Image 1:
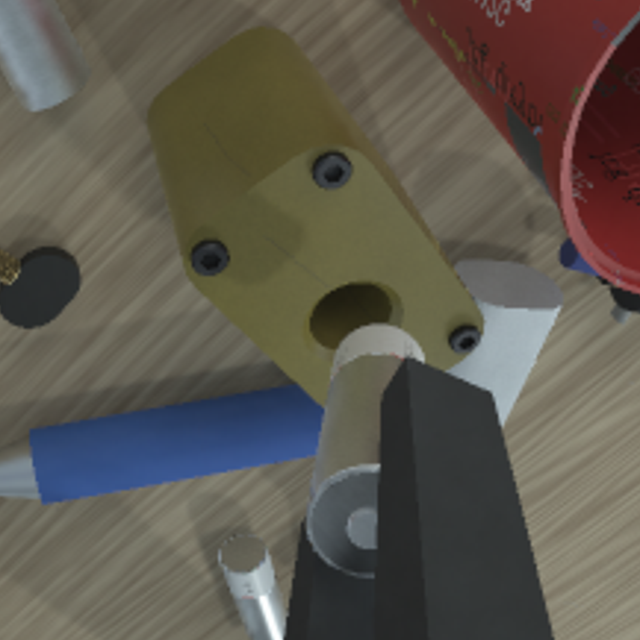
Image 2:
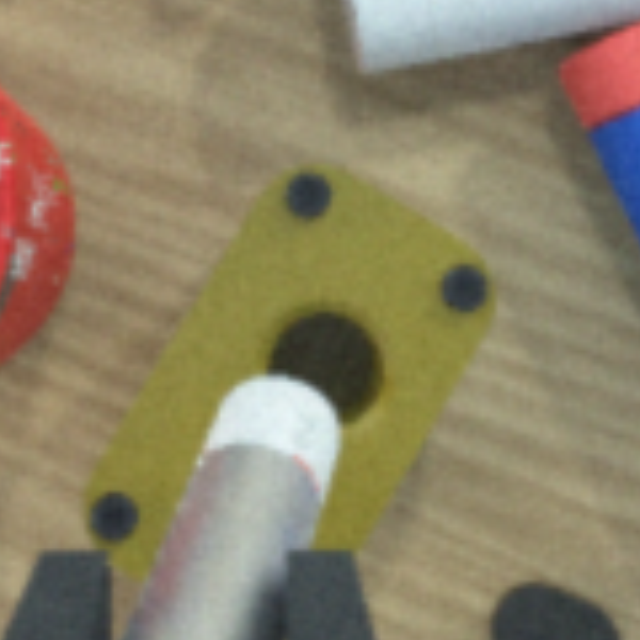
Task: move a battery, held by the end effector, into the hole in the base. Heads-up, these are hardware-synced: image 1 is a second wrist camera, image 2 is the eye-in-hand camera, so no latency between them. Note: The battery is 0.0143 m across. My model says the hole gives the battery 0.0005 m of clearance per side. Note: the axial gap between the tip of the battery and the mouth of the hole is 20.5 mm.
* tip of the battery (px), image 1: [379, 366]
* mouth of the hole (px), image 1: [353, 323]
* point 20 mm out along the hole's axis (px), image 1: [389, 399]
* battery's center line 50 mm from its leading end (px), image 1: [370, 525]
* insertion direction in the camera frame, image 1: [-0.32, -0.66, 0.68]
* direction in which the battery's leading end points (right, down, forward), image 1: [0.01, -0.36, 0.93]
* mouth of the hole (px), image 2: [326, 371]
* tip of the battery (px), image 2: [279, 429]
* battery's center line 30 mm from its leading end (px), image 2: [219, 595]
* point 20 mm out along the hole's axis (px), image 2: [333, 380]
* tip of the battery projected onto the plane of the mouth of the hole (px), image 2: [277, 414]
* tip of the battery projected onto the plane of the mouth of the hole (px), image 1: [342, 288]

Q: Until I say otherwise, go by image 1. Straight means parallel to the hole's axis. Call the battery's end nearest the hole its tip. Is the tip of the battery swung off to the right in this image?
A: Yes.

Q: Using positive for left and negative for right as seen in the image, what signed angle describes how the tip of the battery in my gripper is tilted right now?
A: -10°

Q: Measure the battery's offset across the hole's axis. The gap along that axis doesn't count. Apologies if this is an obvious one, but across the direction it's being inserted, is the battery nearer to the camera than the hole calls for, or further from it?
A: nearer

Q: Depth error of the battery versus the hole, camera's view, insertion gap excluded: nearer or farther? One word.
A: nearer

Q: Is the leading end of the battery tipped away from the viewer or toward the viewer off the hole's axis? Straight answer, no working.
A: away

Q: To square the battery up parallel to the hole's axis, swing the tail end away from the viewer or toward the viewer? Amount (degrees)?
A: away, 28°

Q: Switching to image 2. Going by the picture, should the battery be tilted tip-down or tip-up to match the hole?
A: tip-down

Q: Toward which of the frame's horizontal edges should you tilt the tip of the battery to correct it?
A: Toward the bottom edge
